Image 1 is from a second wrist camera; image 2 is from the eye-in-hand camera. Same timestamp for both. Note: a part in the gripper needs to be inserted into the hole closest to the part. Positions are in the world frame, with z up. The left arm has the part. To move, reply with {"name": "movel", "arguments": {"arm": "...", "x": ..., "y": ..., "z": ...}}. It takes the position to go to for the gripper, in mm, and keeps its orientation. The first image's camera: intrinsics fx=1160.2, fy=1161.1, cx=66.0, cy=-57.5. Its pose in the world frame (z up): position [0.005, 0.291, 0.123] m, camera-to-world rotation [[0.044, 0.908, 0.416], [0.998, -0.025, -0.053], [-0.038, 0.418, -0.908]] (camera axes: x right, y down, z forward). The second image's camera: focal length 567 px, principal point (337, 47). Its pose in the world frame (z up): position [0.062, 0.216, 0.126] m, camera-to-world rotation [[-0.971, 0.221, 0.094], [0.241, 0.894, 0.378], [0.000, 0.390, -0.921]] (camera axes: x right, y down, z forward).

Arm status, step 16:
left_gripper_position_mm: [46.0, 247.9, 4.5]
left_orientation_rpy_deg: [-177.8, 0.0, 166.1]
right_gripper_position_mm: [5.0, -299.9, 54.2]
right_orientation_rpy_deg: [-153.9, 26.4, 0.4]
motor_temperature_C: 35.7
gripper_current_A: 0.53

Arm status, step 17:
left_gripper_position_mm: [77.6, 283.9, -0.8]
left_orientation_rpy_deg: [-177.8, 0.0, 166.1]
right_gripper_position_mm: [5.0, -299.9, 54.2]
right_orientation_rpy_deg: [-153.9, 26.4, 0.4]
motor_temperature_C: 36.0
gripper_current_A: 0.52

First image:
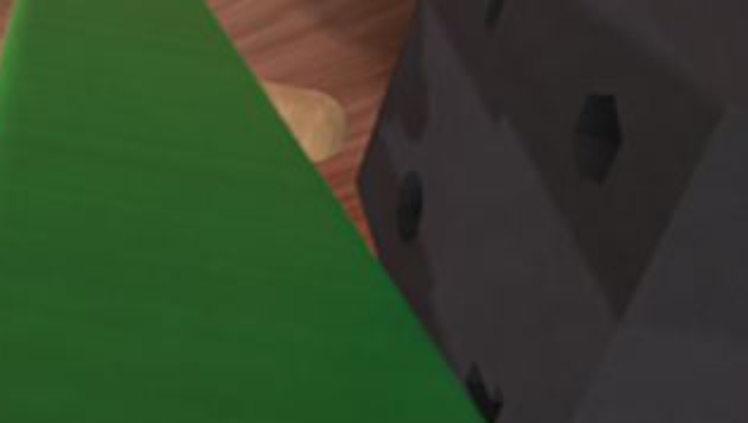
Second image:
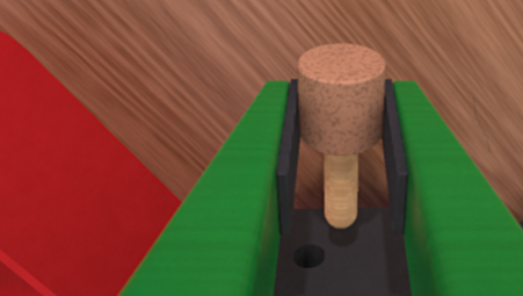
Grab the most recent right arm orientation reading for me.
[-153.9, 26.4, 0.4]

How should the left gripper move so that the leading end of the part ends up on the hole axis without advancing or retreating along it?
{"name": "movel", "arguments": {"arm": "left", "x": 86.4, "y": 282.0, "z": -0.7}}
